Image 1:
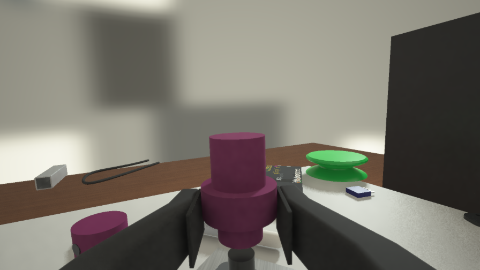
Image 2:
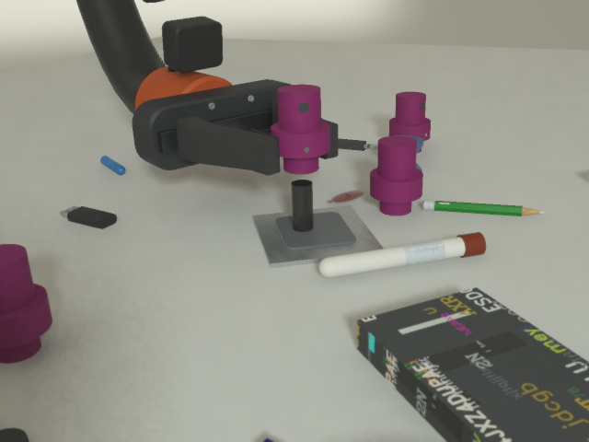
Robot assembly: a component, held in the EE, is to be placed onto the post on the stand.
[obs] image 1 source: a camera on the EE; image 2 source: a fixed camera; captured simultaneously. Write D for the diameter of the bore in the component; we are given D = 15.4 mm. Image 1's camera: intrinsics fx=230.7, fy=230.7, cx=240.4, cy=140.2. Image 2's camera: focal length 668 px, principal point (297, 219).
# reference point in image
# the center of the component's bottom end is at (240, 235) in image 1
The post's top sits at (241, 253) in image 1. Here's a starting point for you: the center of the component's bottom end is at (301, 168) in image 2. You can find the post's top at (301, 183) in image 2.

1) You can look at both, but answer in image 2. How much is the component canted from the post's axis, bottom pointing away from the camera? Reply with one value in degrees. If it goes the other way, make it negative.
0
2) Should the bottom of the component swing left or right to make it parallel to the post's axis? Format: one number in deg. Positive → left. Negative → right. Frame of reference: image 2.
0
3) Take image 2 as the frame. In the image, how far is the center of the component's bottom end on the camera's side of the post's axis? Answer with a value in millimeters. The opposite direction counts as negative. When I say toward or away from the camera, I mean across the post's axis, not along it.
0.0
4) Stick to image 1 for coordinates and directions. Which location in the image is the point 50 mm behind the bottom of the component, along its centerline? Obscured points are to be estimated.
(237, 141)
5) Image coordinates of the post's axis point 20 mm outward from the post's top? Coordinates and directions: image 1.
(239, 217)
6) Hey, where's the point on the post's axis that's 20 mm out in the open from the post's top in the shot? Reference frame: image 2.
(300, 154)
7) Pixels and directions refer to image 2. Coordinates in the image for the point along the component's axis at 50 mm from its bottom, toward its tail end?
(299, 93)
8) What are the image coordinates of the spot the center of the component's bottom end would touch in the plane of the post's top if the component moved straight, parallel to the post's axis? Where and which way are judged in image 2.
(301, 183)
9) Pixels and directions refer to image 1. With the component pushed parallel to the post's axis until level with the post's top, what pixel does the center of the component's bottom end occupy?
(241, 253)
